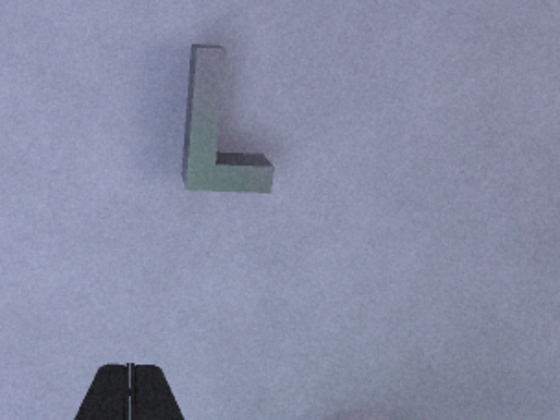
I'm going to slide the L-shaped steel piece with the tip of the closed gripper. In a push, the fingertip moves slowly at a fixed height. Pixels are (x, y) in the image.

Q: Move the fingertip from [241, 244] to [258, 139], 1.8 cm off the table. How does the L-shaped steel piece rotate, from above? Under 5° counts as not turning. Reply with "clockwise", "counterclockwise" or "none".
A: counterclockwise
